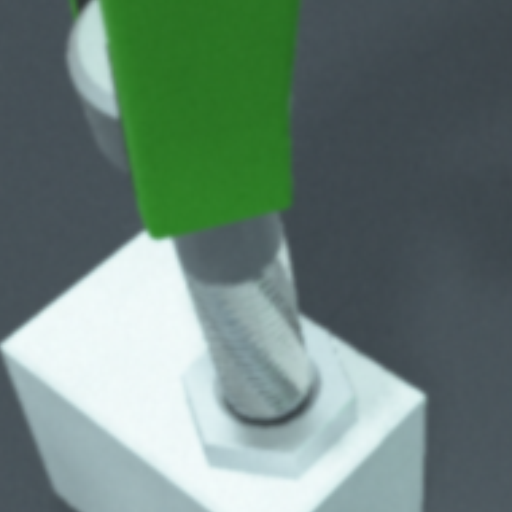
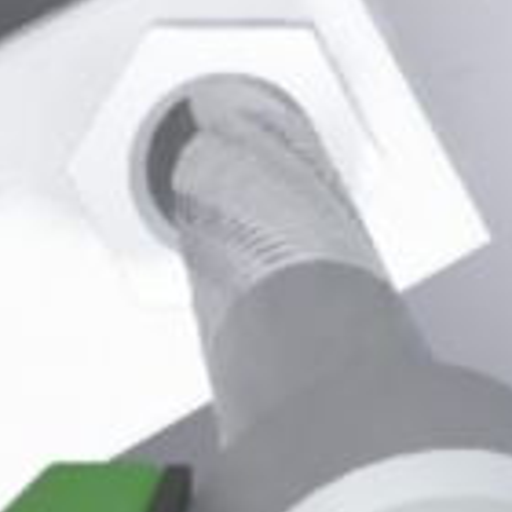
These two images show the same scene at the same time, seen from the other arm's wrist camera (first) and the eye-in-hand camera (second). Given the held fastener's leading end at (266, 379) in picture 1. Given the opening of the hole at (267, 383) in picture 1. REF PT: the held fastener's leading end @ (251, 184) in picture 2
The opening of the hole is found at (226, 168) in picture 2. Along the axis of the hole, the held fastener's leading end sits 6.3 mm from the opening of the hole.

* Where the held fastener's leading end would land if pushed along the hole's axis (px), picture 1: (268, 396)
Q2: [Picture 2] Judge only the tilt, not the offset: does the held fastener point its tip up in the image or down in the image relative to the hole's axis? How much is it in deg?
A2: 6 degrees up
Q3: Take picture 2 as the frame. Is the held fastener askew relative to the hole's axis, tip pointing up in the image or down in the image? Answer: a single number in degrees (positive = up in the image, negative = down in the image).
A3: 6
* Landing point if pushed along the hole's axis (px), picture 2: (254, 174)
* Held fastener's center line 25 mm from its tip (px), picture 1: (251, 324)
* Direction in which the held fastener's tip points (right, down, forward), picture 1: [0.10, 0.50, 0.86]
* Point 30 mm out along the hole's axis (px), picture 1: (255, 296)
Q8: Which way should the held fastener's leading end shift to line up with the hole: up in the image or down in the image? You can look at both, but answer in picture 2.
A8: Up
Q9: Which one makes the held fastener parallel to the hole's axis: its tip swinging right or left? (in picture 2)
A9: Right
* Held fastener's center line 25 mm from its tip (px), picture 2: (275, 252)
